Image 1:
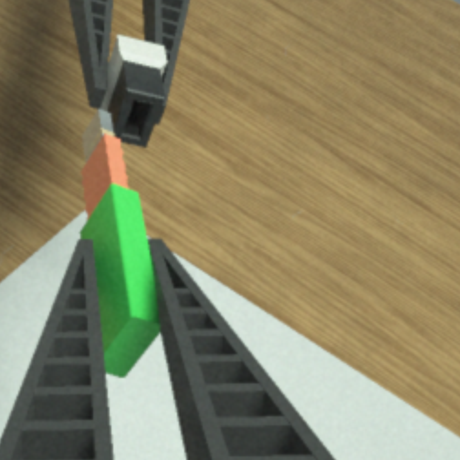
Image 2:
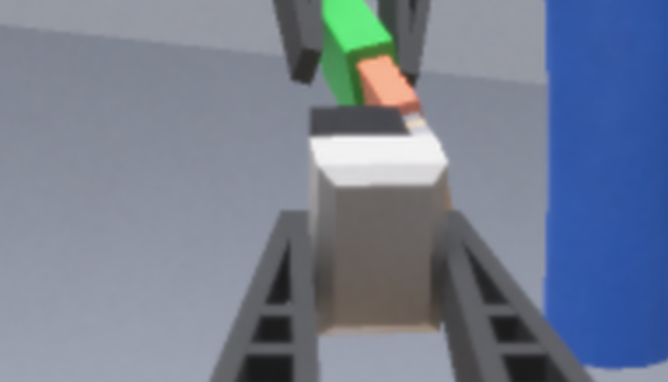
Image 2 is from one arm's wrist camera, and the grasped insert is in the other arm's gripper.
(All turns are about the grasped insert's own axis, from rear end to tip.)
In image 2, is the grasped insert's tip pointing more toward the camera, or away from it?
Toward

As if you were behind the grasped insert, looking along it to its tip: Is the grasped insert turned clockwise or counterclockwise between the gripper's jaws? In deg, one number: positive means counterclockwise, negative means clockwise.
-27

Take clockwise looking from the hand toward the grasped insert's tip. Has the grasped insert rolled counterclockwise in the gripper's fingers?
No

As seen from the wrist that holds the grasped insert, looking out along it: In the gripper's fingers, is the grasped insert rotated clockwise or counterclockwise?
Clockwise
